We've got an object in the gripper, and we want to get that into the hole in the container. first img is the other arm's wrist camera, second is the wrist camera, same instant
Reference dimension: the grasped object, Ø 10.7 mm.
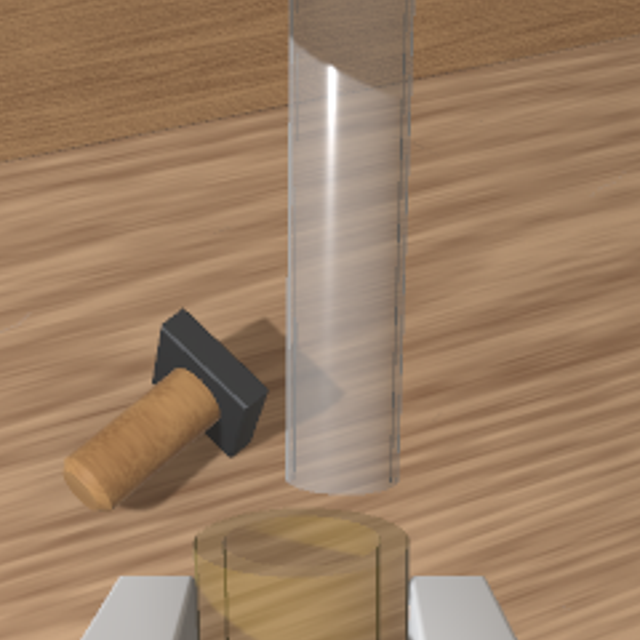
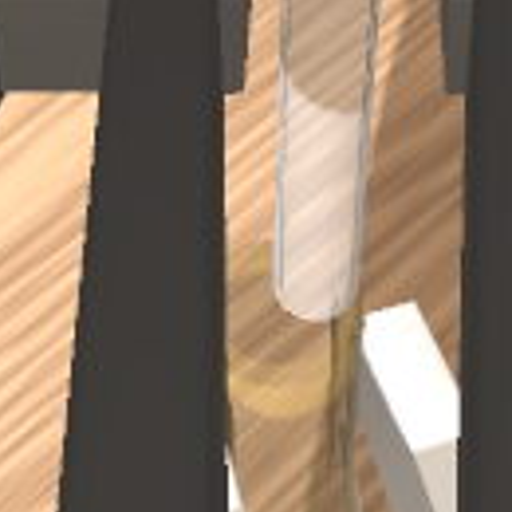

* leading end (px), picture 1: (342, 478)
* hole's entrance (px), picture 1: (301, 539)
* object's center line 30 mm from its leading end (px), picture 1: (348, 153)
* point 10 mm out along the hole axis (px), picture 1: (300, 441)
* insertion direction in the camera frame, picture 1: [0.01, 0.96, 0.28]
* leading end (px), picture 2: (315, 282)
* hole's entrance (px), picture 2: (280, 308)
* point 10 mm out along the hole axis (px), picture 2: (280, 259)
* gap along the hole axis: 7 mm
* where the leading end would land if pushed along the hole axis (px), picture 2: (315, 315)
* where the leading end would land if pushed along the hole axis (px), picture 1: (342, 547)
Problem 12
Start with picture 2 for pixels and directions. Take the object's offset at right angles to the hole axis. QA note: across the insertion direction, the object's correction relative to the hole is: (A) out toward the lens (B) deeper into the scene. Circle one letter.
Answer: B
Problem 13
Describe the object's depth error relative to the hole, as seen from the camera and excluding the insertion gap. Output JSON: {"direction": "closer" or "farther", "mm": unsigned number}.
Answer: {"direction": "closer", "mm": 1}
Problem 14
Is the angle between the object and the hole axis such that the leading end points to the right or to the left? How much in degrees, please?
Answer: left, 1 degree
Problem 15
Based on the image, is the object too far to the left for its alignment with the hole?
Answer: No
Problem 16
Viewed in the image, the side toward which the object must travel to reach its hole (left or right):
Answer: Left
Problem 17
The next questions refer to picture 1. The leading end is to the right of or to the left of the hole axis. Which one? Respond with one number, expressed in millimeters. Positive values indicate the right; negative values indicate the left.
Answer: +4
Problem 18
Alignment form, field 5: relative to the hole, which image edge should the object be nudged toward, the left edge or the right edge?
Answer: Left edge
